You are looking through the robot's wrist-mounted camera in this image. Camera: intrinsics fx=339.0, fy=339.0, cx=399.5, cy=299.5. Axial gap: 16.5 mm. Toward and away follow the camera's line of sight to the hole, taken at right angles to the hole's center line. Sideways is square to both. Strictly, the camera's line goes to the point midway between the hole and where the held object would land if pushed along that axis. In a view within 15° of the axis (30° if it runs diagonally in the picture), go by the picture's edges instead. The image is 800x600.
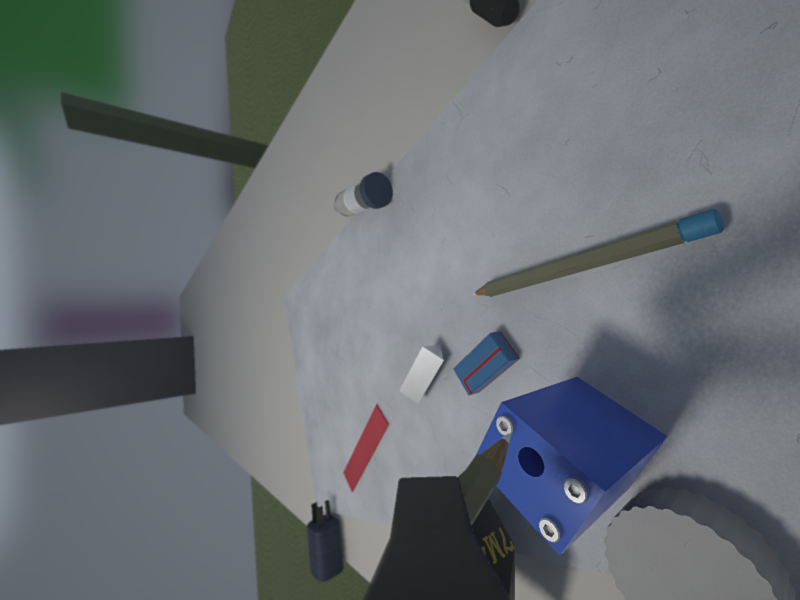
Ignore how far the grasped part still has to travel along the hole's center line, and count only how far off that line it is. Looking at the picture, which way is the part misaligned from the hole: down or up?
Up
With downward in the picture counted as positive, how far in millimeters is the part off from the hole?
-9 mm
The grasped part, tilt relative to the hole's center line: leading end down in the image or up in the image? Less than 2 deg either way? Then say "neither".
up
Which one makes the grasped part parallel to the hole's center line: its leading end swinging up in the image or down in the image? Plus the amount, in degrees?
24 deg down
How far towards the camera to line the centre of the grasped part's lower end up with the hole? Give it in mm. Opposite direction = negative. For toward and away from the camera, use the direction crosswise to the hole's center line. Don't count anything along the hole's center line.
-12
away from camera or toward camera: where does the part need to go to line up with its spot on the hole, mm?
away from camera, 12 mm
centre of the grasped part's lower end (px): [509, 434]
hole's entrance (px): [530, 461]
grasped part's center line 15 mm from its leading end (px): [482, 475]
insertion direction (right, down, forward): [0.79, -0.02, 0.62]
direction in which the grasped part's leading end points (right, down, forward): [0.66, -0.52, 0.54]
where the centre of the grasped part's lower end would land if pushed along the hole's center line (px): [540, 420]
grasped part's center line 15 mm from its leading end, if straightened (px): [476, 449]
